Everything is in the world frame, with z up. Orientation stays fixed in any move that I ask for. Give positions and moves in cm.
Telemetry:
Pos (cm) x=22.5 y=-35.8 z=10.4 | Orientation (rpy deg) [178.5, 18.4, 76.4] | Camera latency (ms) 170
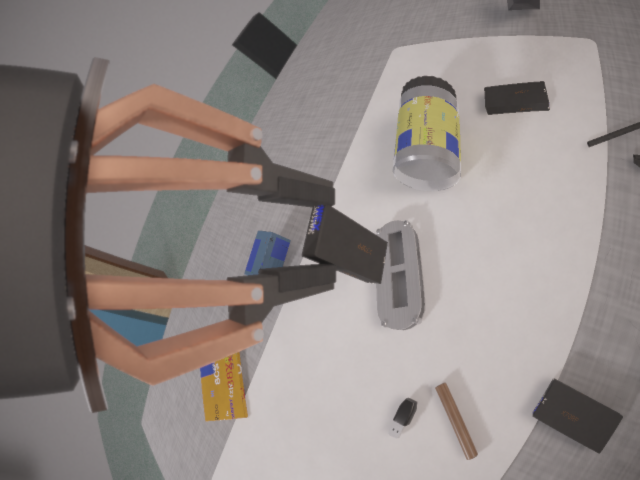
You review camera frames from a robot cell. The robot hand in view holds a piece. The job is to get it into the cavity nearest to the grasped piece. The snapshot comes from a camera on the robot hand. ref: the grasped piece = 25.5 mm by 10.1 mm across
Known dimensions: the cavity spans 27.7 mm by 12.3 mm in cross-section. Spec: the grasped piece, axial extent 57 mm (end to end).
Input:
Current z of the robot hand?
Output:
10.4 cm
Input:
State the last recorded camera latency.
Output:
170 ms
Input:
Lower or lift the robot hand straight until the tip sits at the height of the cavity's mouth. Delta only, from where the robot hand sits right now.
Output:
x=0.0 y=0.0 z=-4.6
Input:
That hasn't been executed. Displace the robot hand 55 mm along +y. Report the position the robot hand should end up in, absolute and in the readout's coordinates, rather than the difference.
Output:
x=22.5 y=-30.3 z=10.4
